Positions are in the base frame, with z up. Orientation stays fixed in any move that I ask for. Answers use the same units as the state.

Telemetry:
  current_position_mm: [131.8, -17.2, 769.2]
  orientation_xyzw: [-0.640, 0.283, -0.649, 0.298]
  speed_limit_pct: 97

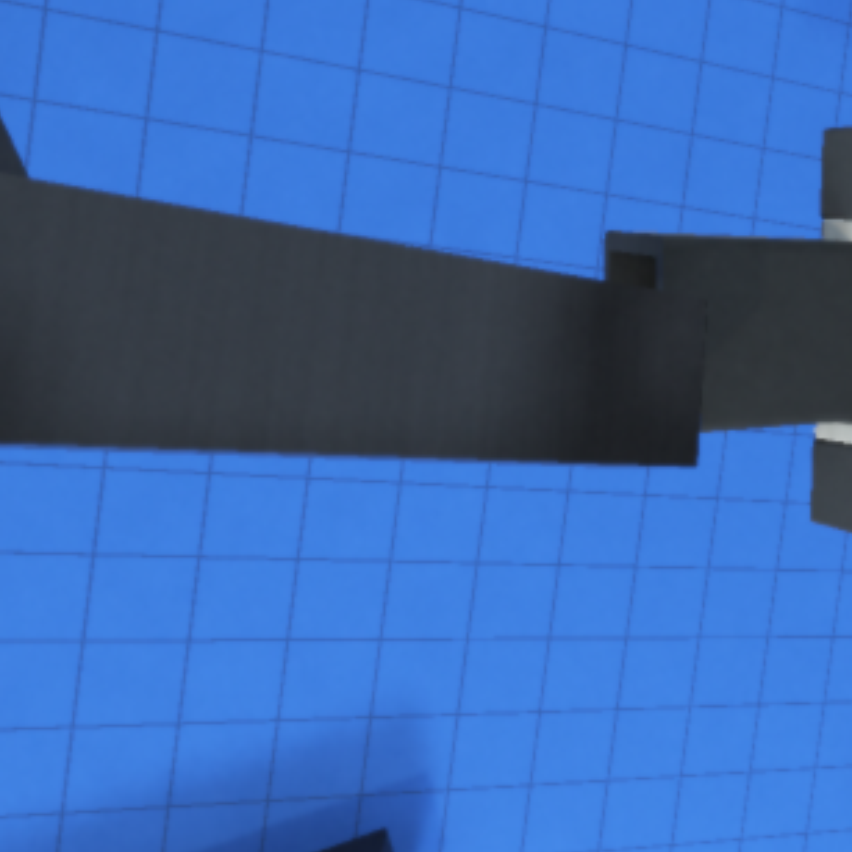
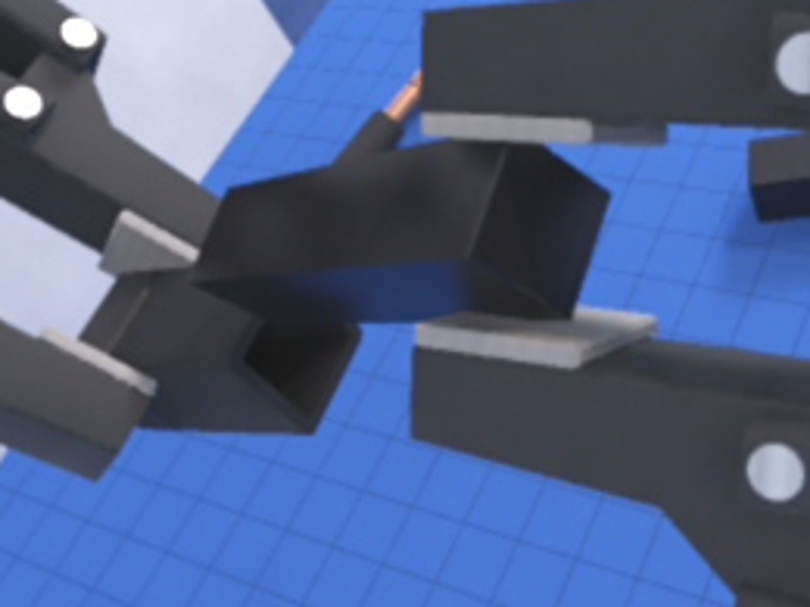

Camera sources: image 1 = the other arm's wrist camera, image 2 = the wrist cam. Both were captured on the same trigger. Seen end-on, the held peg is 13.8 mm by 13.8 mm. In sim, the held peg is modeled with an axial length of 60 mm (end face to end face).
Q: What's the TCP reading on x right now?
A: 131.8
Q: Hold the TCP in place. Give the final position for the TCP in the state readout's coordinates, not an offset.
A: [131.8, -17.2, 769.2]
